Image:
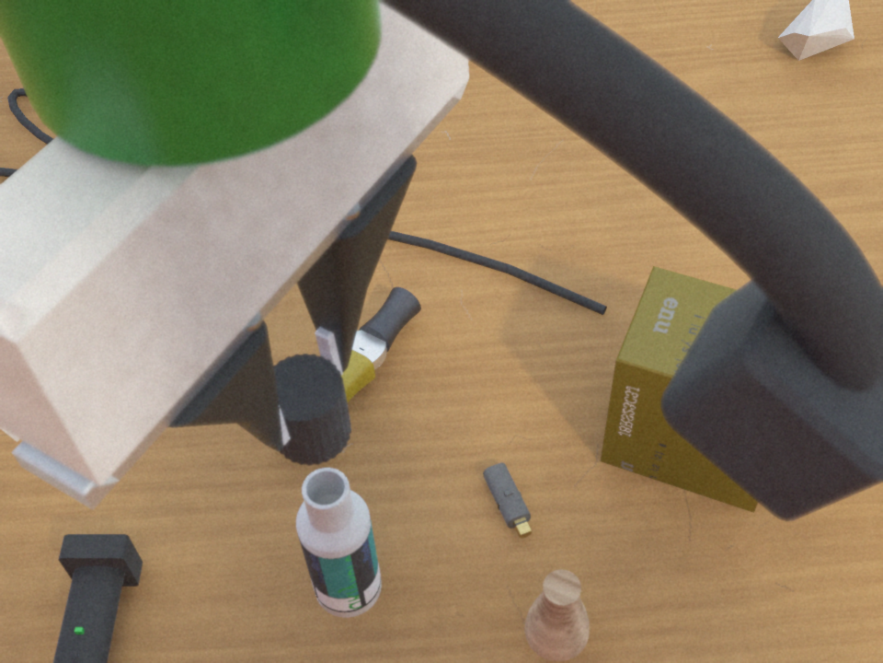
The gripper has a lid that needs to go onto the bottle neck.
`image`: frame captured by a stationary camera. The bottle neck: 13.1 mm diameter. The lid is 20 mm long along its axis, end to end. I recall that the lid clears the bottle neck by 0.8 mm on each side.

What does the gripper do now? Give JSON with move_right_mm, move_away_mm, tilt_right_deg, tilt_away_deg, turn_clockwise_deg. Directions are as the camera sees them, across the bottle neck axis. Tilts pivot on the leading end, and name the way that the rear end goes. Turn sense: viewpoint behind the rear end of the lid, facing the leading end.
{"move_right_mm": 0.0, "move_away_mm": 0.2, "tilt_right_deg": 0, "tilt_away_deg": 0, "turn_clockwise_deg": 0}
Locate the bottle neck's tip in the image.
[325, 487]
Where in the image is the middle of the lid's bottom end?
[312, 431]
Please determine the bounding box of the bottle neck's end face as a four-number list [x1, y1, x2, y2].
[302, 467, 348, 508]
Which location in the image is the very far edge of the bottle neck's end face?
[320, 468]
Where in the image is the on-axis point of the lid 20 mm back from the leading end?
[302, 387]
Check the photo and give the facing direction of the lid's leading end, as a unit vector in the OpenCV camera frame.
[0.03, 0.61, 0.80]
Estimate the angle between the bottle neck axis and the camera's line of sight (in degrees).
30 degrees
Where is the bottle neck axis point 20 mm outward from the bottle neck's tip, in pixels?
[316, 450]
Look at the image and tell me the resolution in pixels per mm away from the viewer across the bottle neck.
3.1
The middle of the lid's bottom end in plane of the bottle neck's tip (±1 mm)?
No
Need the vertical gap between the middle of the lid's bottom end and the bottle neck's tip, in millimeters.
29.2 mm
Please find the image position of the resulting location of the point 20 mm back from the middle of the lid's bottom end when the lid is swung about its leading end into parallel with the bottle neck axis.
[302, 387]
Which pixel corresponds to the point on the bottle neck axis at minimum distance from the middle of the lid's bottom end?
[312, 431]
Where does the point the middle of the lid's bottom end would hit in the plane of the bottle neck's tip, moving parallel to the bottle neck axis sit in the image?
[325, 488]
